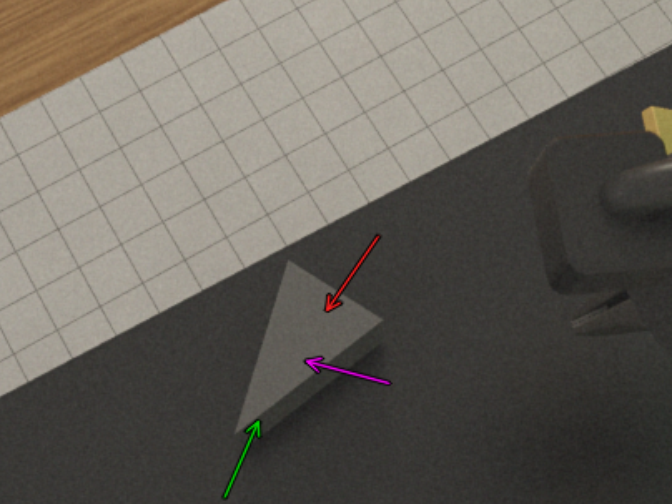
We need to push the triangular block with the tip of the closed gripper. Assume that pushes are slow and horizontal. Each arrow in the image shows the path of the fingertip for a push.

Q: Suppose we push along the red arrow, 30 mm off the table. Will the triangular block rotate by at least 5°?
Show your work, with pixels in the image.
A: The push goes from (378, 236) to (327, 310).
In the image, it goes mostly down.
The center of mass is at (304, 347). Projected to the push's height, it's at (303, 340).
The push's line passes through the center of mass.
Pushing down, through the center of mass, slides it with almost no turn.
Answer: No
